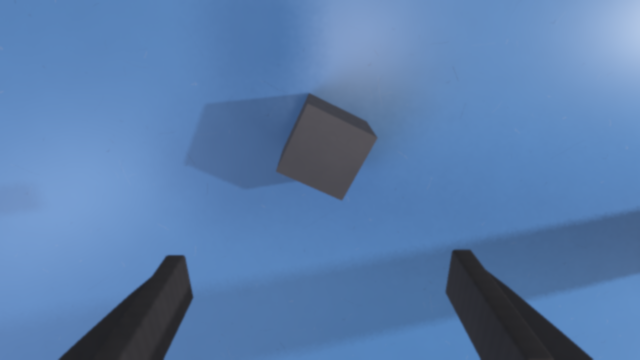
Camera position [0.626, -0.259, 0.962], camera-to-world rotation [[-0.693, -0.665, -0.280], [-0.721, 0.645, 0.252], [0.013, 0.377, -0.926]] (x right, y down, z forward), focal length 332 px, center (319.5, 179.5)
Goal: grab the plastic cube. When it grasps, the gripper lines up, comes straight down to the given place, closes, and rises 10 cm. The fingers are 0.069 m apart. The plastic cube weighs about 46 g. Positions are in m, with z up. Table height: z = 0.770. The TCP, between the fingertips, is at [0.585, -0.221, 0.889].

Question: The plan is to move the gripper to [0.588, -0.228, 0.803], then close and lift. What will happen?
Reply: It's held firmly, and lifts cleanly.

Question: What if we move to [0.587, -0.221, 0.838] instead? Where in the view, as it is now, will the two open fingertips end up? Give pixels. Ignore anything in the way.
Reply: [229, 192] and [398, 189]

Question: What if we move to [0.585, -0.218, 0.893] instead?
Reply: [179, 292] and [444, 287]

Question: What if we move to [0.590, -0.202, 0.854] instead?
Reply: [181, 236] and [365, 233]
